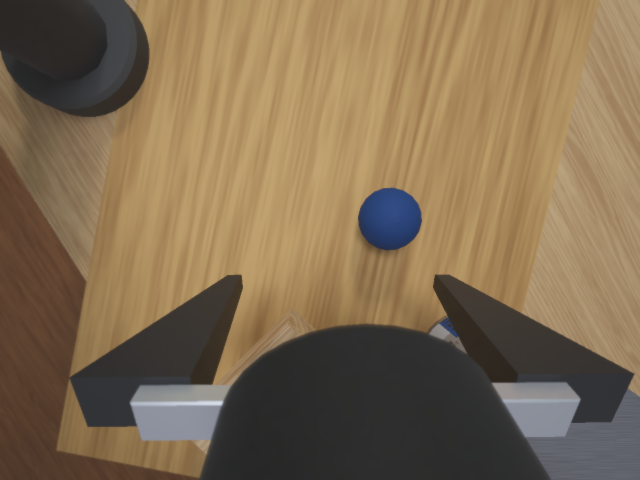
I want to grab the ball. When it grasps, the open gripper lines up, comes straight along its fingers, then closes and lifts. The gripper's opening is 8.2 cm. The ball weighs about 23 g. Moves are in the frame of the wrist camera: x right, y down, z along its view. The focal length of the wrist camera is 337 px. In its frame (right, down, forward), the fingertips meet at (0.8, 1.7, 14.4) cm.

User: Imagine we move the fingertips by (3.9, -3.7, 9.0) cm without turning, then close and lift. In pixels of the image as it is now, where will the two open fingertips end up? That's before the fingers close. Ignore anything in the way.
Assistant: (327, 212) and (445, 212)

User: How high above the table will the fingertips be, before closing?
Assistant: 1.3 cm

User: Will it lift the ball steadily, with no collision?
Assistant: Yes

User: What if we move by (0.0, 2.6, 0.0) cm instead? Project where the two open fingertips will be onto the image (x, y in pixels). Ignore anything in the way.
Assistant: (242, 342) and (433, 341)

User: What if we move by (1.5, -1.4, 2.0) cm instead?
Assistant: (282, 248) and (451, 248)
